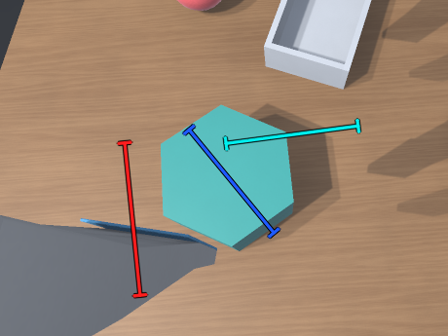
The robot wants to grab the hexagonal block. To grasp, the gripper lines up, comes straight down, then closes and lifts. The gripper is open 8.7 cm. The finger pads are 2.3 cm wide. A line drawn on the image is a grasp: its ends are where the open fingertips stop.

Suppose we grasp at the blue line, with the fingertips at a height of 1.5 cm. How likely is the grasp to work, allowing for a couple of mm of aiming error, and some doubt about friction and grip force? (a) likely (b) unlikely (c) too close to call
a
